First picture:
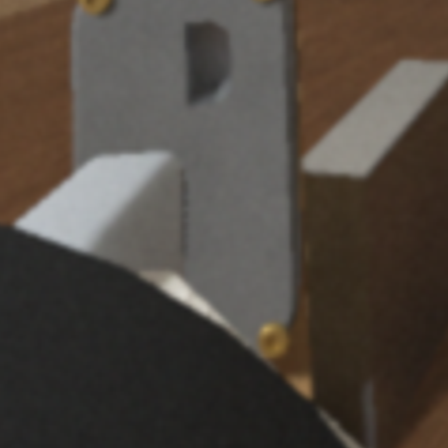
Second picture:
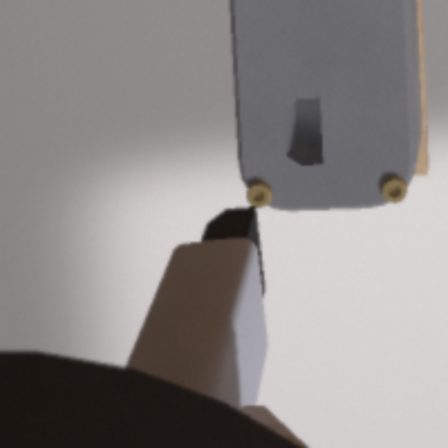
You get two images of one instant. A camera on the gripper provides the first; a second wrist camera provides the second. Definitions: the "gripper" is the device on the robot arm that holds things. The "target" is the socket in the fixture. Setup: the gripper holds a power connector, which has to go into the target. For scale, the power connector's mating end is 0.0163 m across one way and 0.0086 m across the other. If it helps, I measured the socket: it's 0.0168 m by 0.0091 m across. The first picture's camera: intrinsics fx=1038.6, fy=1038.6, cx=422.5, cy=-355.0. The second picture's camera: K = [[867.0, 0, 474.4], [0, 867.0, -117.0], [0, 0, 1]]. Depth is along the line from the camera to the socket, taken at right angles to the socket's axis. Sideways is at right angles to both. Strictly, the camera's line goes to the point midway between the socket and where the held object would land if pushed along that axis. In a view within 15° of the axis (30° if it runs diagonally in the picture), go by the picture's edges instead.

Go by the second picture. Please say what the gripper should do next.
Tilt the power connector's back end 9 degrees to the left and 6 degrees toward the viewer, pivoting on its tip. Move the power connector 2 mm away from the viewer. Then push it straight in.
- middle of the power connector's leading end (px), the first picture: [156, 214]
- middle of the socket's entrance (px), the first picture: [208, 63]
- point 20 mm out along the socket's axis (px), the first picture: [197, 98]
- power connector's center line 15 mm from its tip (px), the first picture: [129, 248]
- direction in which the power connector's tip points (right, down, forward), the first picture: [-0.02, 0.24, 0.97]
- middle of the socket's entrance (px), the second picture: [303, 132]
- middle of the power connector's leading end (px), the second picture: [236, 249]
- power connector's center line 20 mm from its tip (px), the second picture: [211, 332]
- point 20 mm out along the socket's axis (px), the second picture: [285, 162]
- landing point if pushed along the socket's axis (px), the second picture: [307, 127]
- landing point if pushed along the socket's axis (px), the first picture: [202, 68]
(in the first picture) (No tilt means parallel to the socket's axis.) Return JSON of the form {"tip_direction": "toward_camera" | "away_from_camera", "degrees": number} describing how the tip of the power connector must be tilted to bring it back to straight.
{"tip_direction": "toward_camera", "degrees": 8}
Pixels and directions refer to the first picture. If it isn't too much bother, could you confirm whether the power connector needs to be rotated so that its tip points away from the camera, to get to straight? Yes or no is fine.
No
